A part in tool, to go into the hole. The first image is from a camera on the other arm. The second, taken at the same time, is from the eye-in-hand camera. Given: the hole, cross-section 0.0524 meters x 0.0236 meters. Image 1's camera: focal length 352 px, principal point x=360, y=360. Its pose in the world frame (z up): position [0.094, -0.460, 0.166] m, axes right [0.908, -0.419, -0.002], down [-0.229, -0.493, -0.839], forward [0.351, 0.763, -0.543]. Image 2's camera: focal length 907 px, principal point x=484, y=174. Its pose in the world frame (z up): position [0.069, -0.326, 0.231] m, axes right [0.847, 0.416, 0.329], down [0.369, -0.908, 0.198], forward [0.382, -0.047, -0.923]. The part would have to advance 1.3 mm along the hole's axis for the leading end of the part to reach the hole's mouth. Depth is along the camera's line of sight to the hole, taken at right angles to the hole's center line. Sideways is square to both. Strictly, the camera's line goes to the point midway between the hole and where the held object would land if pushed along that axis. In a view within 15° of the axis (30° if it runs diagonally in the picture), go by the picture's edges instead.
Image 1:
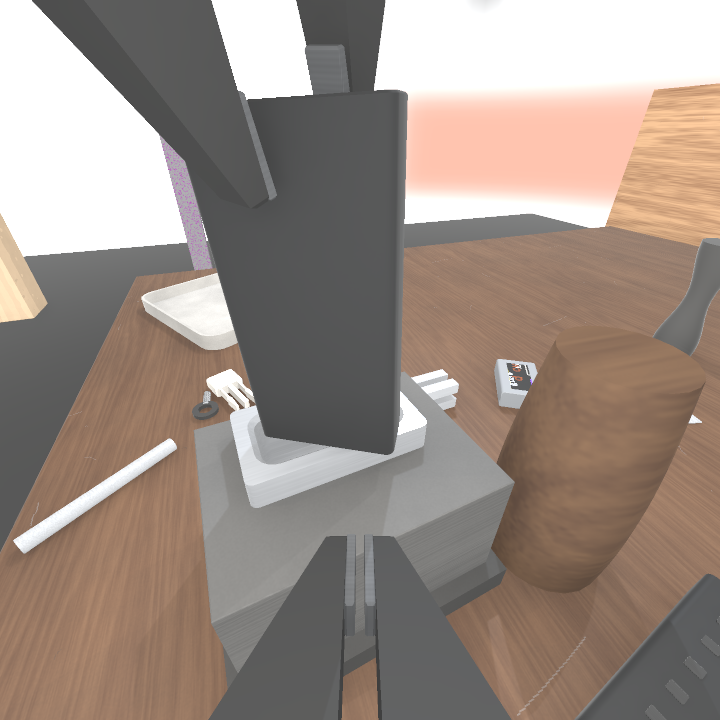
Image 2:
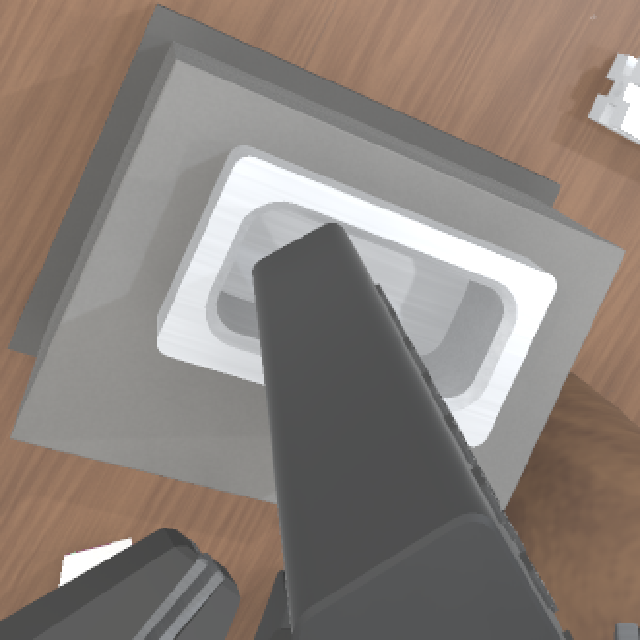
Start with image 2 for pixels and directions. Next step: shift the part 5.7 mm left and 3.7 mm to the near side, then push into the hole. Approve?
No. That move goes the wrong way. Swing the part's rear end 3° right, pivoting on its leading end. Roll it 38° counterclockwise, as seen from its rear end. Shift the part 5.7 mm right and 3.7 mm to the near side. Then guide it straight in.
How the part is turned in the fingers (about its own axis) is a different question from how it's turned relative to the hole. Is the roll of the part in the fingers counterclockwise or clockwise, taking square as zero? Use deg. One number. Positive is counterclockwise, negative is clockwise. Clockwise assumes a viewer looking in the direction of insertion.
26
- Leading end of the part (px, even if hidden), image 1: x=332, y=427
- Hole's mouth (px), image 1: x=327, y=418
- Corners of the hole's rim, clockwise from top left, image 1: x=250, y=418, x=375, y=383, x=404, y=417, x=263, y=464
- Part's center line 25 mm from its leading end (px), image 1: x=325, y=371
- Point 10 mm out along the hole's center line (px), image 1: x=325, y=397
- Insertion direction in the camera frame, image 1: [0.00, 0.84, 0.54]
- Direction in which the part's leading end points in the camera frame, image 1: [0.05, 0.82, 0.57]
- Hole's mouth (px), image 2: x=370, y=312
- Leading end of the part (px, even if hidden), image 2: x=354, y=347
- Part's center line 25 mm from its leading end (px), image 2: x=376, y=407
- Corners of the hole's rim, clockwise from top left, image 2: x=262, y=203, x=516, y=299, x=466, y=409, x=206, y=327
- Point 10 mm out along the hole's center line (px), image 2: x=383, y=332
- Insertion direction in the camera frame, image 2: [-0.33, -0.20, 0.92]
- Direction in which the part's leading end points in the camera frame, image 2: [-0.27, -0.19, 0.94]
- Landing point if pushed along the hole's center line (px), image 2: x=352, y=345
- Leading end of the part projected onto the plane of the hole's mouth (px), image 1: x=332, y=430
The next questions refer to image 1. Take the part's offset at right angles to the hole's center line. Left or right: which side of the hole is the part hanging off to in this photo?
right
